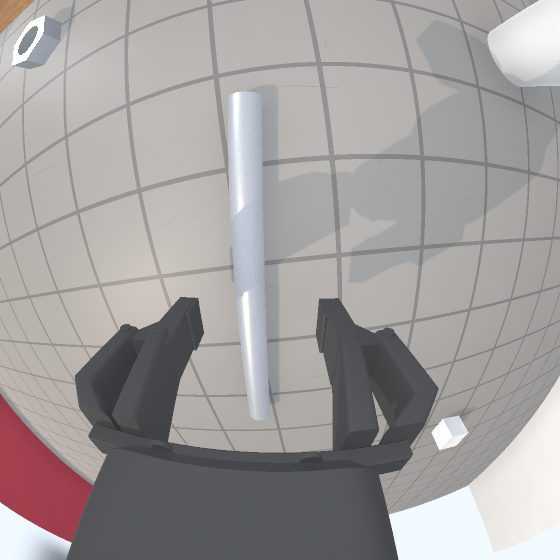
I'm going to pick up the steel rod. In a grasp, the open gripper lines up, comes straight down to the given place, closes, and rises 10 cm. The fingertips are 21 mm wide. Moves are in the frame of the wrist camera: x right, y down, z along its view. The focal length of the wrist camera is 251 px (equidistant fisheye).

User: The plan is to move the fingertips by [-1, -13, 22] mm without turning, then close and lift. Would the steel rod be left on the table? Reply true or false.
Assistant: false

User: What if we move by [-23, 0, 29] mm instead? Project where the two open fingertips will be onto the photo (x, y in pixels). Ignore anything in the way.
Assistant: [180, 308] and [271, 310]

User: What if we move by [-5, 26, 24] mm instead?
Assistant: [207, 351] and [302, 353]
